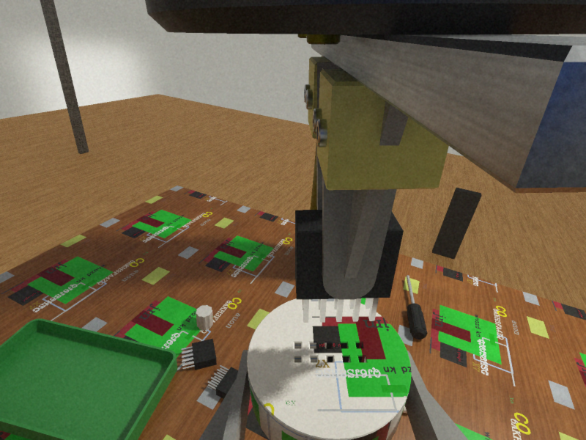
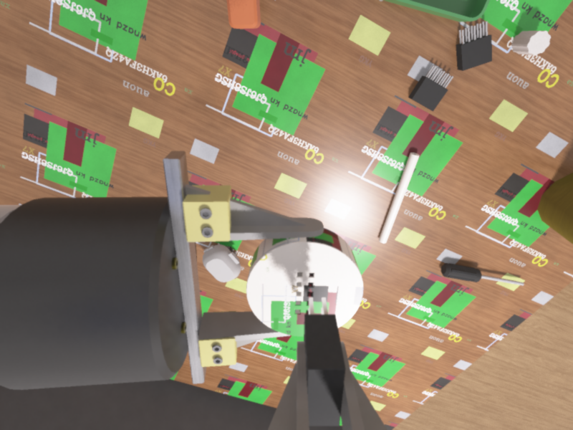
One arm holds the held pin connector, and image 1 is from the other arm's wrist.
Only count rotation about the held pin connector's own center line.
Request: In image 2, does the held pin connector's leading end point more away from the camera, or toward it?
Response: away
